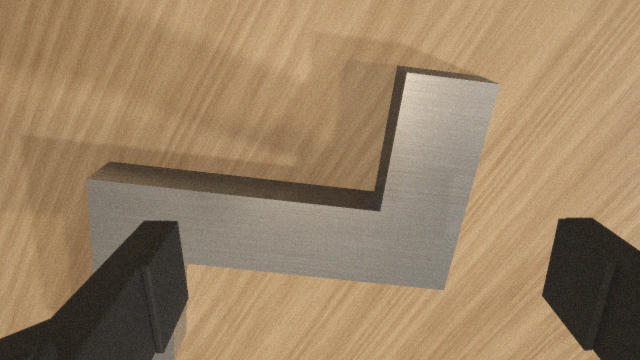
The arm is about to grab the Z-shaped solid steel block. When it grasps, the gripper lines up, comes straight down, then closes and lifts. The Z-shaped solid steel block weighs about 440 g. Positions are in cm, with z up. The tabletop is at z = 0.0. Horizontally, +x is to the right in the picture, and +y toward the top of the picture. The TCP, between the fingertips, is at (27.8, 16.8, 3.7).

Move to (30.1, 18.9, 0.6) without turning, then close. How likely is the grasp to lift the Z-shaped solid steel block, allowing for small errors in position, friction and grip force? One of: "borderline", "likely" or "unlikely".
likely

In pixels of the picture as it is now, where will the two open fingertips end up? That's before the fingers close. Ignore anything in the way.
(290, 129) and (590, 127)

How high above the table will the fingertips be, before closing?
0.6 cm
